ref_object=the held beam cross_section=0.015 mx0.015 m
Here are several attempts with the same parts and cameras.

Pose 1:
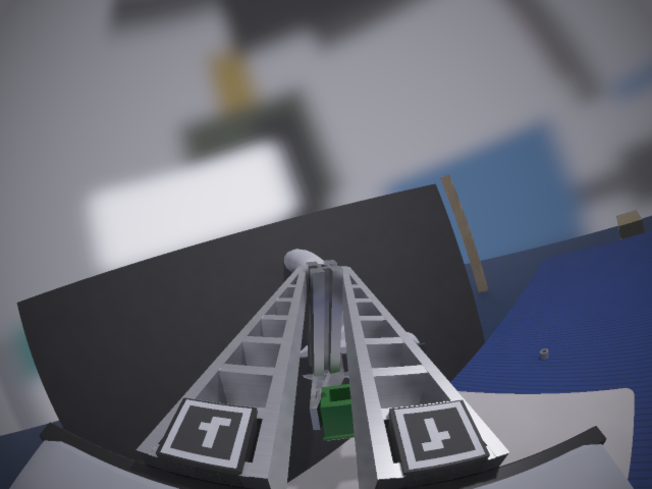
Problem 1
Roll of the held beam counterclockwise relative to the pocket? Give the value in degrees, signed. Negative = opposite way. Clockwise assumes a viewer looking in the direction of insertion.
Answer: 17
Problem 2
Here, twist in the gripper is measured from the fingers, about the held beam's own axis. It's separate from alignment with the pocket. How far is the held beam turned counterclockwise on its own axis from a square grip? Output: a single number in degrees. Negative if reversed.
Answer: 17
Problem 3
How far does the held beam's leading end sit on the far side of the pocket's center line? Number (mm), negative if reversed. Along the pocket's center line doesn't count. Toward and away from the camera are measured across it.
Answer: 5.6
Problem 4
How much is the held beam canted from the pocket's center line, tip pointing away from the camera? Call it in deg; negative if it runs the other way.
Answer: 18

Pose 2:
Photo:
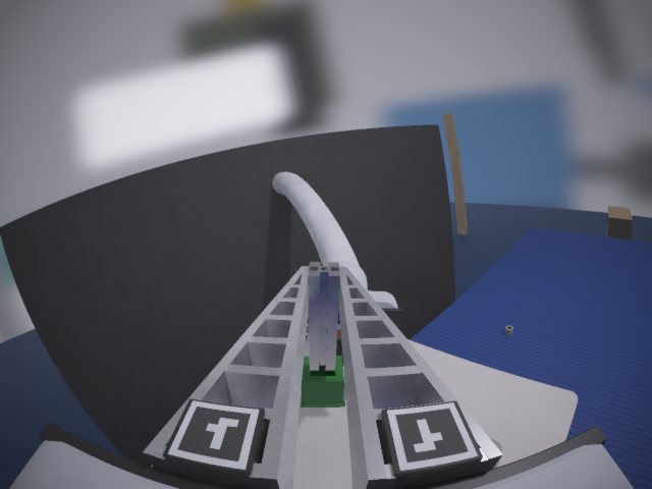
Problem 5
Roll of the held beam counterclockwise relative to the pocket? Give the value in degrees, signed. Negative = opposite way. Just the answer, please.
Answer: -1
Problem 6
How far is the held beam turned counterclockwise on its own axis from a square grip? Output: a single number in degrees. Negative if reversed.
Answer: 0
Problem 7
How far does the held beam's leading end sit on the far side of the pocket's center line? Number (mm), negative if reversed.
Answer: -5.4
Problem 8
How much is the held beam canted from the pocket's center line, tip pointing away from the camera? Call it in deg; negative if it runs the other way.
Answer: 6
